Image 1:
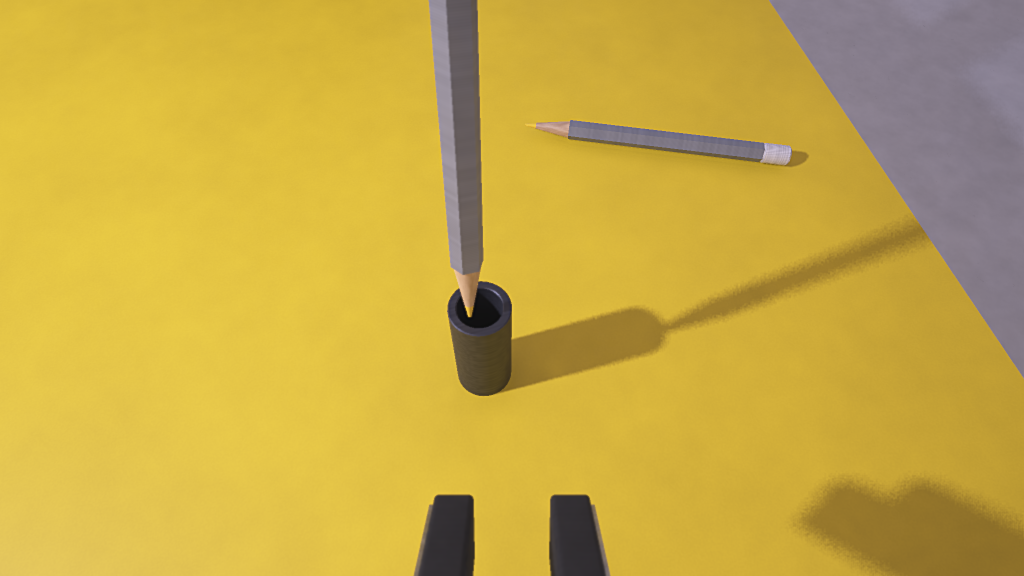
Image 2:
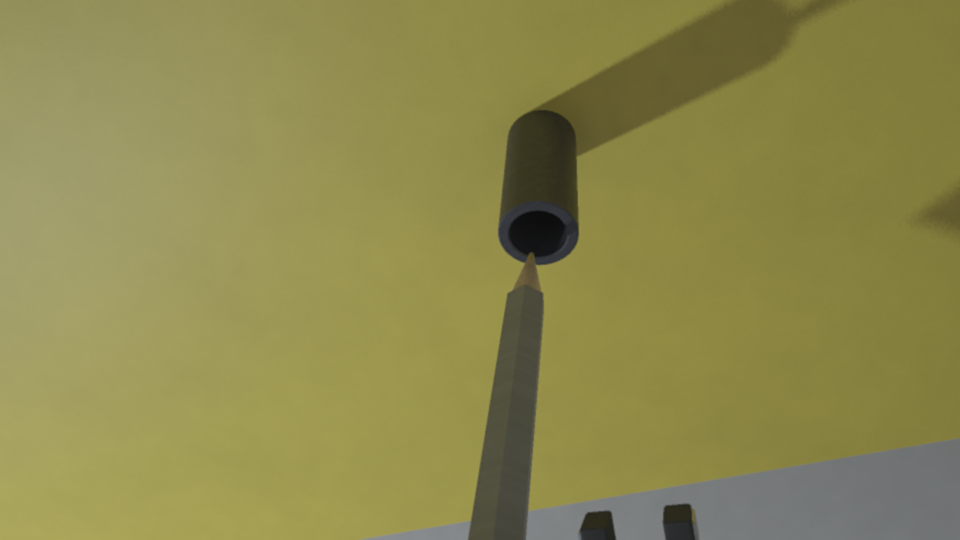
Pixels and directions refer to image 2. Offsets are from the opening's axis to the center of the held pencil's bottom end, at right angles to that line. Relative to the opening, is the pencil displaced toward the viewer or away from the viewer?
Away from the viewer

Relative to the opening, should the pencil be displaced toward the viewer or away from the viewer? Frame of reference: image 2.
Toward the viewer

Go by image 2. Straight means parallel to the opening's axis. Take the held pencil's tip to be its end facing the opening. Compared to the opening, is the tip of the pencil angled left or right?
Right.

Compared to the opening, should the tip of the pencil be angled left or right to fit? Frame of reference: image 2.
Left.

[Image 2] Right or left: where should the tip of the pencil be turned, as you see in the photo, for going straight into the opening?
left

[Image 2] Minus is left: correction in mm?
2 mm

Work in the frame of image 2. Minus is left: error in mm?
-2 mm

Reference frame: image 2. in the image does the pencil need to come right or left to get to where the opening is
right

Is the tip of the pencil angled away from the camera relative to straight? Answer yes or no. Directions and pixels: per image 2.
yes

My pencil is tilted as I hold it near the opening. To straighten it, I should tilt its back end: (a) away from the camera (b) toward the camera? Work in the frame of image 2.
a
